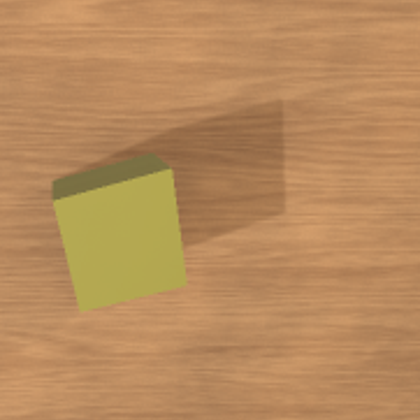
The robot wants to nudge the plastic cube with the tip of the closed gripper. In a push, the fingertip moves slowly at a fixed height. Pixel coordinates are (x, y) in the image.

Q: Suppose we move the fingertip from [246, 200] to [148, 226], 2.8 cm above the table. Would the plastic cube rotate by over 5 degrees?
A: No.
